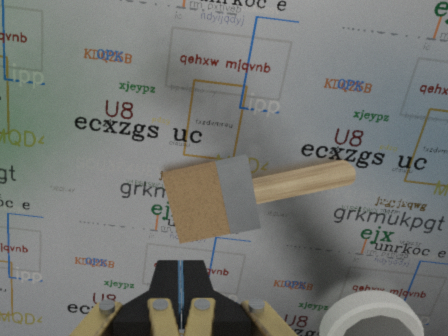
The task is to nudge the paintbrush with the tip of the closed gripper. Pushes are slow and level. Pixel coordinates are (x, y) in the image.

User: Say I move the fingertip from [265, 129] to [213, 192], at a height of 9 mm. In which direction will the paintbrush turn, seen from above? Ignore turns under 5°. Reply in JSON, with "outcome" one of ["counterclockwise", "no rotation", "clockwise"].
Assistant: {"outcome": "counterclockwise"}
